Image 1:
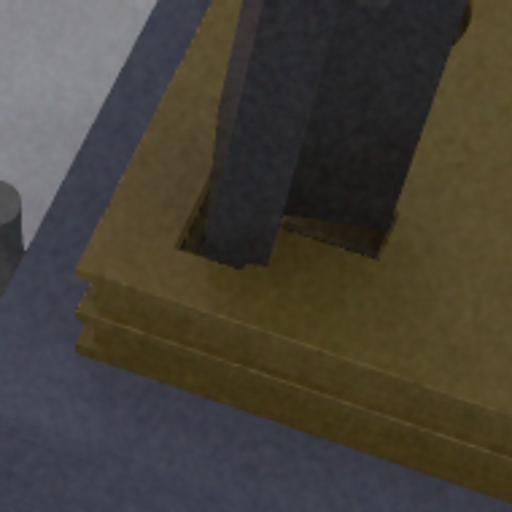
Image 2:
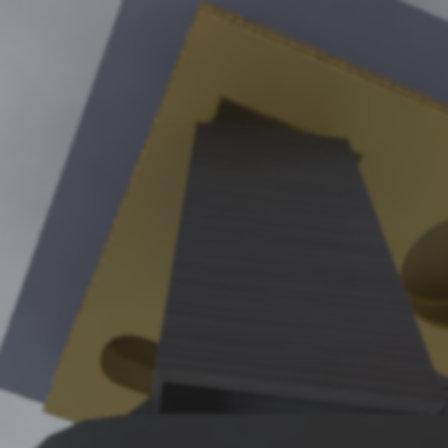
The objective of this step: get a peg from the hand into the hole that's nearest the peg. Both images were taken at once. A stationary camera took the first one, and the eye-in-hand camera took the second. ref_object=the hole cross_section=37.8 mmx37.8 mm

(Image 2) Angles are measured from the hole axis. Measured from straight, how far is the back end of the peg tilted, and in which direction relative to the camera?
4.0°, away from the camera
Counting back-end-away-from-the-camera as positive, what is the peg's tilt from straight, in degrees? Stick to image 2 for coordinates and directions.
4.0 degrees
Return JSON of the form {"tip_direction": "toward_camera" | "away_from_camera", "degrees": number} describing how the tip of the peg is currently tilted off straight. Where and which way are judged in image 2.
{"tip_direction": "toward_camera", "degrees": 4.0}
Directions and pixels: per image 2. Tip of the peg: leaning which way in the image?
Right
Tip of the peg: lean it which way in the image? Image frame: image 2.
Left
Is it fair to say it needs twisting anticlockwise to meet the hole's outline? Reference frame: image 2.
No
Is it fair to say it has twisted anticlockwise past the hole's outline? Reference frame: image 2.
Yes
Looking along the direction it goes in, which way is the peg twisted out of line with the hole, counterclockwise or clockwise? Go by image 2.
It's twisted 16.3° counterclockwise out of line.
